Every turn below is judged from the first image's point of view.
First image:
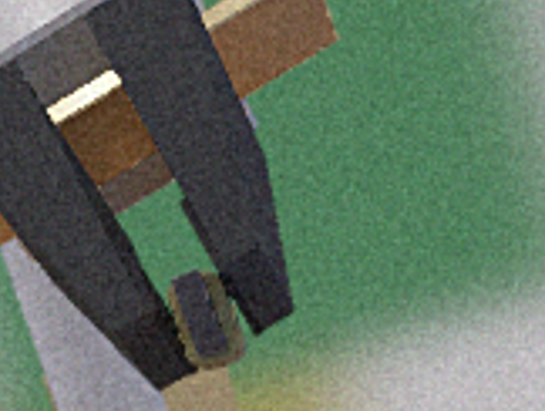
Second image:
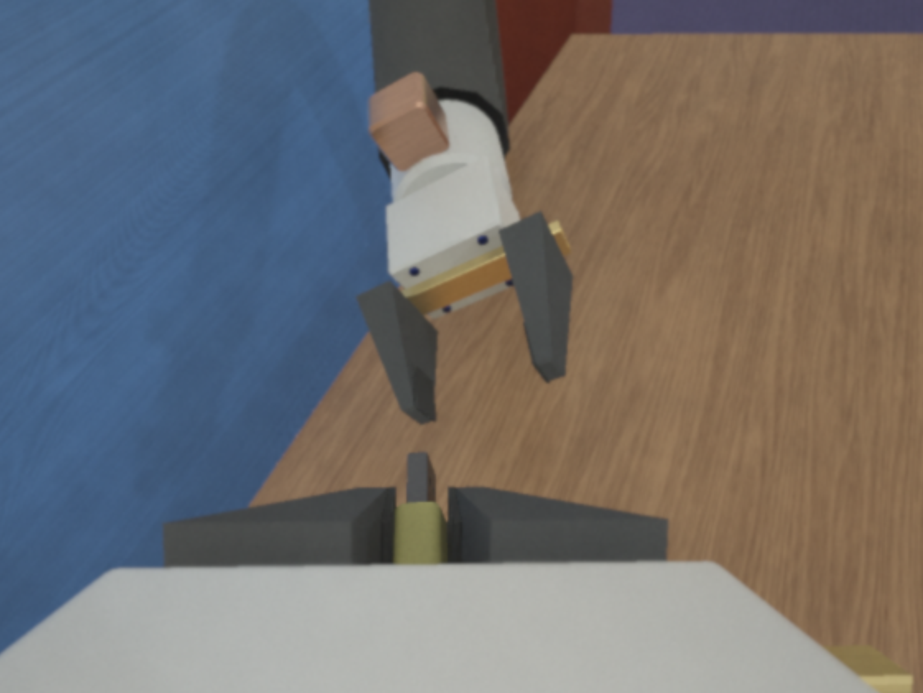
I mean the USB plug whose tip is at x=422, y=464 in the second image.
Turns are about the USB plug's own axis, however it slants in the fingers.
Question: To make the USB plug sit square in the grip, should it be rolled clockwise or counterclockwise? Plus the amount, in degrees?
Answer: counterclockwise, 11°
